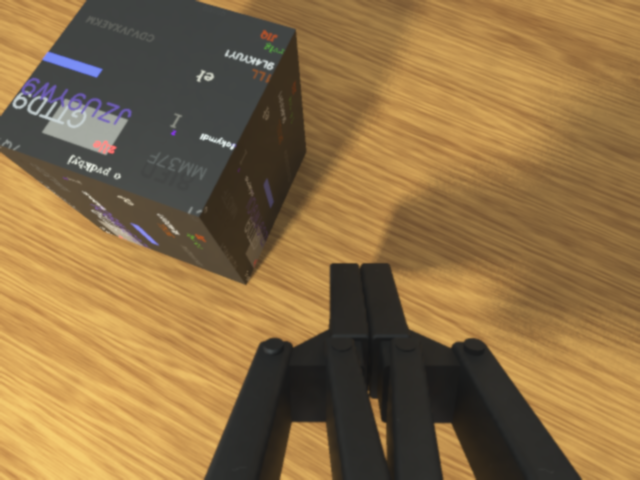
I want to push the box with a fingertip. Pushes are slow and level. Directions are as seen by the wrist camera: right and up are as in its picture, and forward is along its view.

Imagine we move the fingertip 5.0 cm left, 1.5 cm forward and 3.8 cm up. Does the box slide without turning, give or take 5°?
Yes.

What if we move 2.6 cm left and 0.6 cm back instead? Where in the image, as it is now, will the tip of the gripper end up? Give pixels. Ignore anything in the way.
(277, 291)

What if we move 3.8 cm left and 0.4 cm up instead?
(242, 276)
